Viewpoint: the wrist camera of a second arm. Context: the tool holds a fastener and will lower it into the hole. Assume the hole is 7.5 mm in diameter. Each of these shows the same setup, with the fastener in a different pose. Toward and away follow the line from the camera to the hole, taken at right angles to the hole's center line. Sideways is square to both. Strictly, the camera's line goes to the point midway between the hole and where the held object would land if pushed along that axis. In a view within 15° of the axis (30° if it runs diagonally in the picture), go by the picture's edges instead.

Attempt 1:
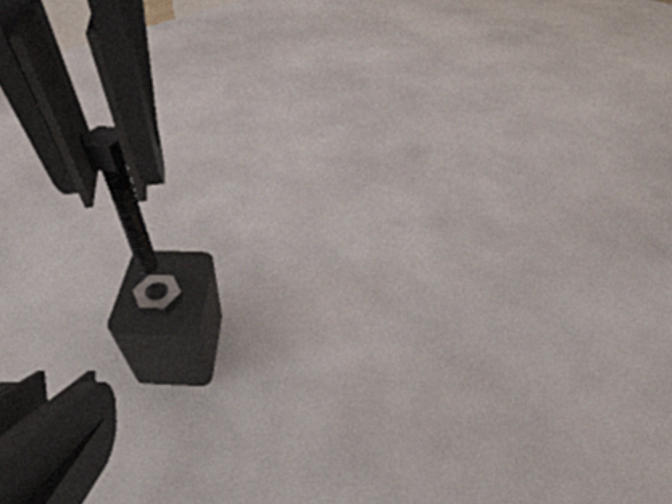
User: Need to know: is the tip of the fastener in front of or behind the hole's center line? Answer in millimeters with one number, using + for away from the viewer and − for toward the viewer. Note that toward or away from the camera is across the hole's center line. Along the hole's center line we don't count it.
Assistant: 0

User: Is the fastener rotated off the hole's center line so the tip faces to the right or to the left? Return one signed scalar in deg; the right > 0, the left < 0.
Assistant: 0

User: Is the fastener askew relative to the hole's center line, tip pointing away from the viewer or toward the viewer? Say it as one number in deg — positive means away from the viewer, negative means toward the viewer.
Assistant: 0

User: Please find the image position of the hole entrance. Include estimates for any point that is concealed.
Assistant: (156, 291)

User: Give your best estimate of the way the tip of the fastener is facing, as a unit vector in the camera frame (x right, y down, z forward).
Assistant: [0.01, 0.61, 0.79]

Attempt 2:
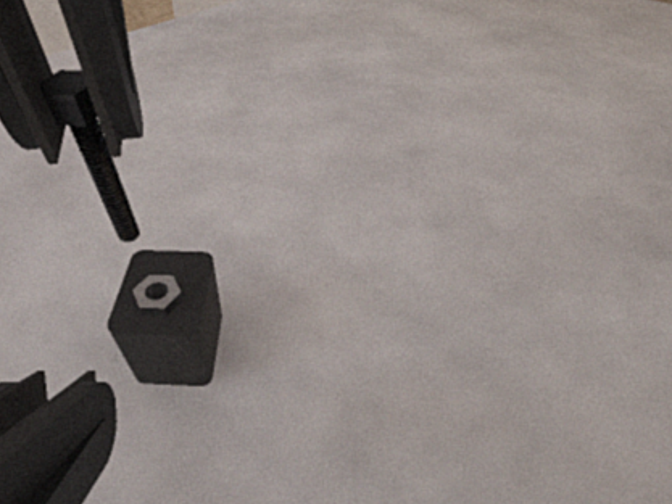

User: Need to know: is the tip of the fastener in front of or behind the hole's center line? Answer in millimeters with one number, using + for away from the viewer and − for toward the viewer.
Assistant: 1

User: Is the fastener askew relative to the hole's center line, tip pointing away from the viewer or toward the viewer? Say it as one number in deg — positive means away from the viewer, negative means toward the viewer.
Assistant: 6

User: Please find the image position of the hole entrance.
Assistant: (156, 291)

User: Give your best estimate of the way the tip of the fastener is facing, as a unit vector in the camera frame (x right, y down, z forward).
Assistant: [-0.01, 0.52, 0.85]

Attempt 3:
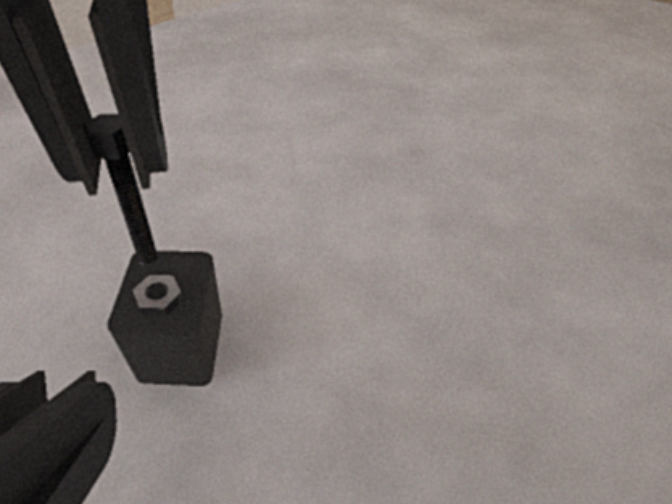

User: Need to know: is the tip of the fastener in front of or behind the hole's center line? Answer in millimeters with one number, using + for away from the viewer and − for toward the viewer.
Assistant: 2

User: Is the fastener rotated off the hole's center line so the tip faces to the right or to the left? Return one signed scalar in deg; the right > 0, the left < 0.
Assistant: -1

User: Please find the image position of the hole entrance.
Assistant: (156, 291)

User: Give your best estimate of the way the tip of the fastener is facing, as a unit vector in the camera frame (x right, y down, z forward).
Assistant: [0.00, 0.61, 0.79]

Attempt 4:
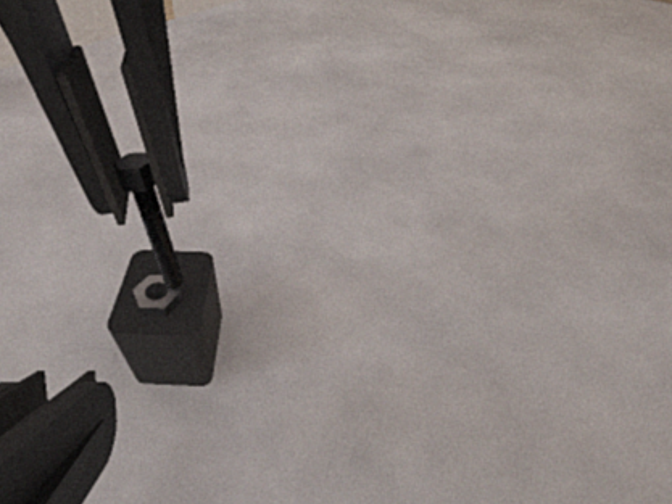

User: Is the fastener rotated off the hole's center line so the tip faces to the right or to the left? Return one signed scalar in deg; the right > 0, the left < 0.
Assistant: 2

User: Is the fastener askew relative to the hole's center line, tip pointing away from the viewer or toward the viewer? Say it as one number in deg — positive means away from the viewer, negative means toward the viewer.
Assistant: -6

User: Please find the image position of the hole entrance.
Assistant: (156, 291)

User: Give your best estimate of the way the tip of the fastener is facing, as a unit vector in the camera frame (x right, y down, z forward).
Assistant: [0.08, 0.67, 0.73]

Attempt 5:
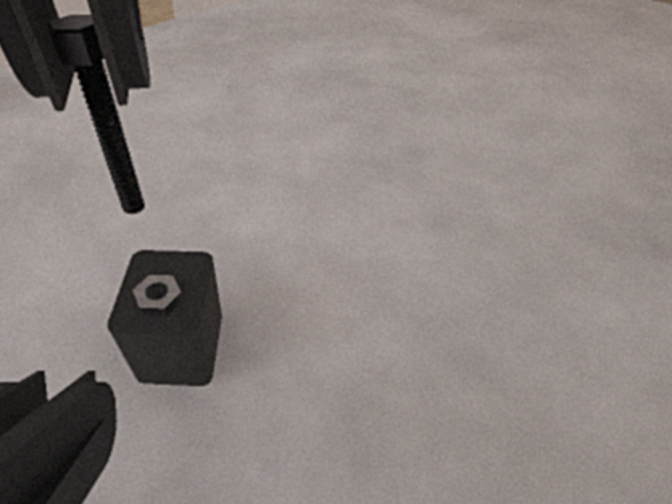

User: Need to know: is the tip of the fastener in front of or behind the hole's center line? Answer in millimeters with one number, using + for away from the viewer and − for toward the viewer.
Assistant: 2

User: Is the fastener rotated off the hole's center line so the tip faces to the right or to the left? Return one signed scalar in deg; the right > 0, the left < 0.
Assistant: -1

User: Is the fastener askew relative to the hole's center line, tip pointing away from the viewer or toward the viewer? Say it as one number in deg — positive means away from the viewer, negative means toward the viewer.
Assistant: -2

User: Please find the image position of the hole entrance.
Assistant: (156, 291)

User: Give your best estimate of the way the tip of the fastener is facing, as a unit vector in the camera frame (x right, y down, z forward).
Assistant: [0.02, 0.64, 0.77]

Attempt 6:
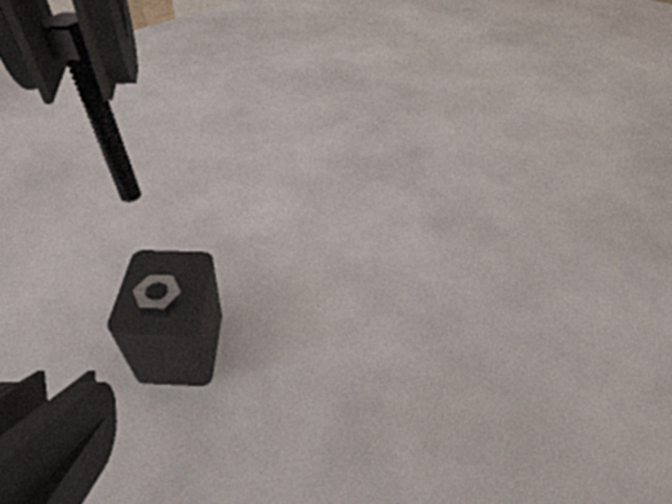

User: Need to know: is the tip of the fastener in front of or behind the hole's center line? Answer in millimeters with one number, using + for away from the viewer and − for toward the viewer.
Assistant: 10

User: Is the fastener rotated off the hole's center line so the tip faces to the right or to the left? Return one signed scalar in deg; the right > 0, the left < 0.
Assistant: 2

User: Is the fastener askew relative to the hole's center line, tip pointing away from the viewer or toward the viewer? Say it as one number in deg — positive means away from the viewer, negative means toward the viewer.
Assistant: -2

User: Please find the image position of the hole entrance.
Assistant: (156, 291)

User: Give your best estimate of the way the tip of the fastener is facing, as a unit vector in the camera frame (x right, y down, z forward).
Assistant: [0.06, 0.62, 0.78]

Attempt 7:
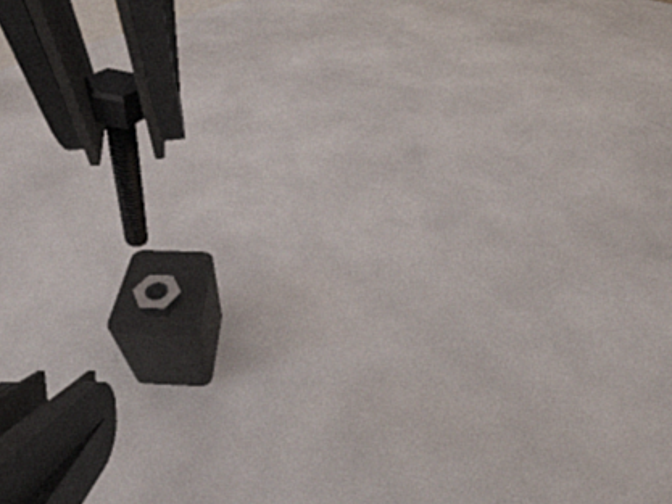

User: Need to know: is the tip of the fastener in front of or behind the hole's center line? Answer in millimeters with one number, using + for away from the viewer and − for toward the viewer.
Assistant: -4

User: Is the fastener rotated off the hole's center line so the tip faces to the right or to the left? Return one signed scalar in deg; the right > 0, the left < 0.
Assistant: -8

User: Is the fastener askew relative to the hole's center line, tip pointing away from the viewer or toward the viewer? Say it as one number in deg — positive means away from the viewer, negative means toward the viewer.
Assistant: 8

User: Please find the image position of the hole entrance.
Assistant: (156, 291)

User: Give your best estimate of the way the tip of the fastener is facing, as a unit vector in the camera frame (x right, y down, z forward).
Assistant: [-0.17, 0.54, 0.83]

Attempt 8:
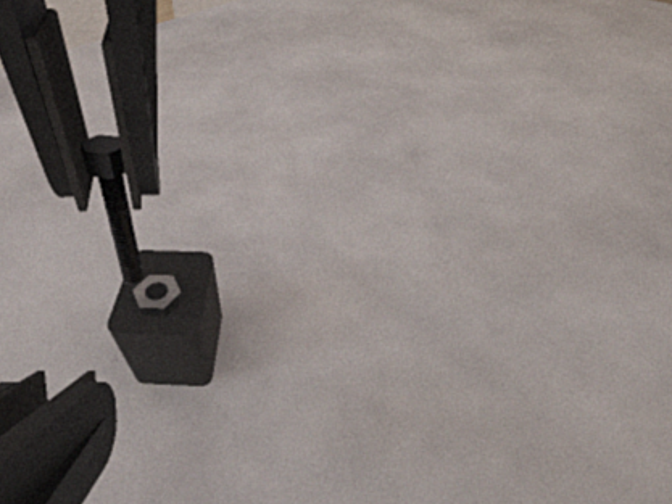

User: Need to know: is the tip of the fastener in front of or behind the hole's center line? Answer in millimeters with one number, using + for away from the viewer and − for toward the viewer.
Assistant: 0

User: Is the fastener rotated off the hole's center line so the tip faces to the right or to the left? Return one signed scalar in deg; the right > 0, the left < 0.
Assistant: -7

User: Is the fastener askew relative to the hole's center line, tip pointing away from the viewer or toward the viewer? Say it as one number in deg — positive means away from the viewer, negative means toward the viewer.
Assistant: -2

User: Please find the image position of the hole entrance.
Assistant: (156, 291)

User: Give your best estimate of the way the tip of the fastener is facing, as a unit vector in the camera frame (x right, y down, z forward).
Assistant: [-0.08, 0.67, 0.74]
